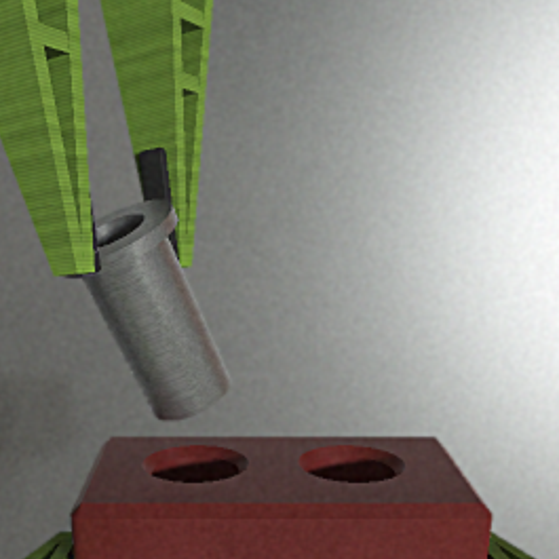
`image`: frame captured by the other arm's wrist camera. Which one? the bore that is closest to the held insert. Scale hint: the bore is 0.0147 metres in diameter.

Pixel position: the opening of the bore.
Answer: (195, 463)
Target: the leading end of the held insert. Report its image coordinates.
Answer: (191, 394)
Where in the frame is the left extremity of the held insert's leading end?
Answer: (152, 409)
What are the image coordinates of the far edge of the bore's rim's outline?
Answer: (195, 448)
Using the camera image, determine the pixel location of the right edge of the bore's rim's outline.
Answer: (239, 462)
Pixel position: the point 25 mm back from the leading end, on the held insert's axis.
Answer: (124, 257)
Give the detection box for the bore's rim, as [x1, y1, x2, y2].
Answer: [151, 448, 239, 479]
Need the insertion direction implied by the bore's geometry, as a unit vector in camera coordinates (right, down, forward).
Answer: [0.00, 0.93, 0.38]
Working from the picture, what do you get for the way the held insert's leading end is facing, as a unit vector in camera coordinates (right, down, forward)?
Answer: [0.36, 0.74, 0.57]
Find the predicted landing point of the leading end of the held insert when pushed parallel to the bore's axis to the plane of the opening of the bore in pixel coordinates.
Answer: (192, 458)
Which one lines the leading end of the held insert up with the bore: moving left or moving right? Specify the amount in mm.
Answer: right, 0.5 mm
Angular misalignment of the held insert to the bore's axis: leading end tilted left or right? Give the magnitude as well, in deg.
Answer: right, 22°
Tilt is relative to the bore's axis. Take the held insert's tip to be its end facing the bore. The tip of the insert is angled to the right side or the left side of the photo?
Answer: It is angled to the right side.
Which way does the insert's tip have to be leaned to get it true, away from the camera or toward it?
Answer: Toward
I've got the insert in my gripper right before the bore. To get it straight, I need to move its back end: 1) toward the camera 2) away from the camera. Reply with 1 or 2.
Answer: 2
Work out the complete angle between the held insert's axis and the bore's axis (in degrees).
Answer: 26°
